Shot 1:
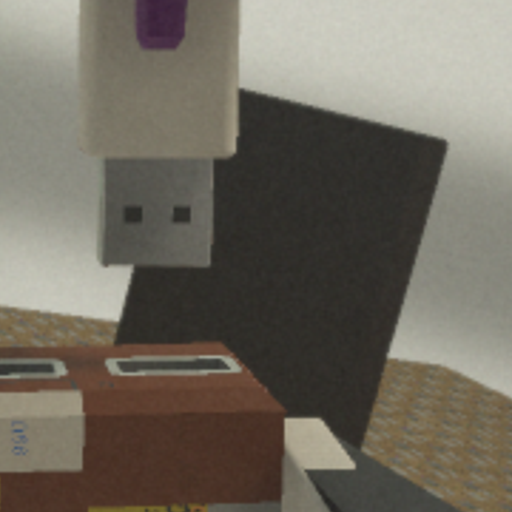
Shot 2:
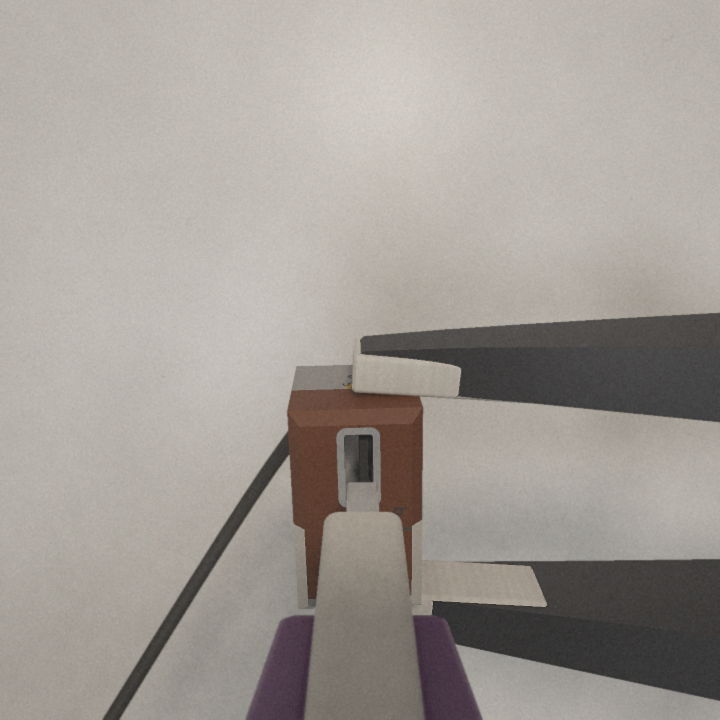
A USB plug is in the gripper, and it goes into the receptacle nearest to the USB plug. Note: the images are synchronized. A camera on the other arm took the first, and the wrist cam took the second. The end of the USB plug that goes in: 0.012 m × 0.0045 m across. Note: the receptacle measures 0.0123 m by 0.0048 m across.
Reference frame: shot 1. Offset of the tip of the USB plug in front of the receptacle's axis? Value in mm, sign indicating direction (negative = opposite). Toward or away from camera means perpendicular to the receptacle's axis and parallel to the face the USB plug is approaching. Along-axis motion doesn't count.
0.6
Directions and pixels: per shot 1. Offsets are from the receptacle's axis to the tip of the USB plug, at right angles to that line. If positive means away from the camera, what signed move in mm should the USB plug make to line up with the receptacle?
+0.6 mm
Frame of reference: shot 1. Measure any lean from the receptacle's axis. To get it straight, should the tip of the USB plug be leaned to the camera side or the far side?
Lean it 2° to the far side.
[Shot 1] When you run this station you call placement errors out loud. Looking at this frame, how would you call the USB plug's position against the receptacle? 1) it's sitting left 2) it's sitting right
1
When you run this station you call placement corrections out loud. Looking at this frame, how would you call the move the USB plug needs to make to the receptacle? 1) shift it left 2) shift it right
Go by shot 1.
2
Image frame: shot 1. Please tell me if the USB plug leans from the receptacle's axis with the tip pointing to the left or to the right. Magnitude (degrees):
0°
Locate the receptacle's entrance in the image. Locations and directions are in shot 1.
(172, 365)
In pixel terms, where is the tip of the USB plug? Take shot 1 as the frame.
(152, 263)
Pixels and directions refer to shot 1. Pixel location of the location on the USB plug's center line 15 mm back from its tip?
(155, 126)
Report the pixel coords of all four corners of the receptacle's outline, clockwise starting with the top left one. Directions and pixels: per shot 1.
(114, 361), (221, 358), (231, 370), (121, 372)
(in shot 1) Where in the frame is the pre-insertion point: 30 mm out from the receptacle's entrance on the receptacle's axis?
(177, 95)
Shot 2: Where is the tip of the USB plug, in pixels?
(362, 517)
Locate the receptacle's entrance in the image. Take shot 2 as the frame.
(359, 468)
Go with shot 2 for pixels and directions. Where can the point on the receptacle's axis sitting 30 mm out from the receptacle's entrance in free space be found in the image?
(365, 578)
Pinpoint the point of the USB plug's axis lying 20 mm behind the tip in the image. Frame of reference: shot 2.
(363, 602)
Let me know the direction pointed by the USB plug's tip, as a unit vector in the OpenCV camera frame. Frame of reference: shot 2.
[0.00, -0.29, 0.96]
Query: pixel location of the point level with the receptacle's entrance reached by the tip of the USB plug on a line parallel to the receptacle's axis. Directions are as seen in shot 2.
(360, 481)
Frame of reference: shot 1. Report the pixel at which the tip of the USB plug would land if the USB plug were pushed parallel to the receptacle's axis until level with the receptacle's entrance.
(151, 366)
